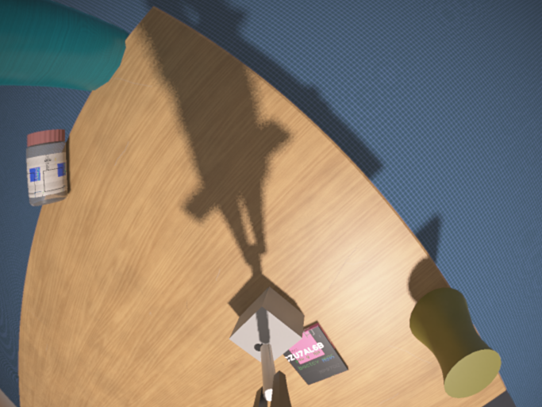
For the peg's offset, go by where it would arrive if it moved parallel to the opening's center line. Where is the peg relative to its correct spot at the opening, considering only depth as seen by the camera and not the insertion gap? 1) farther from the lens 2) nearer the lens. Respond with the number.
2
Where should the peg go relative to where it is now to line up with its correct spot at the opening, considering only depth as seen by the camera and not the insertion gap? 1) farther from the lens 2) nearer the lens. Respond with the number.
1
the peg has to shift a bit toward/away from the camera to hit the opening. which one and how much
away, 6.8 mm
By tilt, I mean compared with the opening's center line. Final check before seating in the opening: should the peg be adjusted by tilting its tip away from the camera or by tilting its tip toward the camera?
It should be adjusted by tilting its tip 20.1° toward the camera.
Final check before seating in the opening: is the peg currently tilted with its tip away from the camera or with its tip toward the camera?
It is tilted with its tip 20.1° away from the camera.
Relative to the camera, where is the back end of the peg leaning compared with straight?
Toward the camera
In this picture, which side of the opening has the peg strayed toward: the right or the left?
It has strayed toward the right.
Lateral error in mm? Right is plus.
5.7 mm
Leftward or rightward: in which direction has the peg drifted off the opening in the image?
Rightward
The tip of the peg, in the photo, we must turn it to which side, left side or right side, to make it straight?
right
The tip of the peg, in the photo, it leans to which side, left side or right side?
left
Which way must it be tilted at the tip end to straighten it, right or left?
right
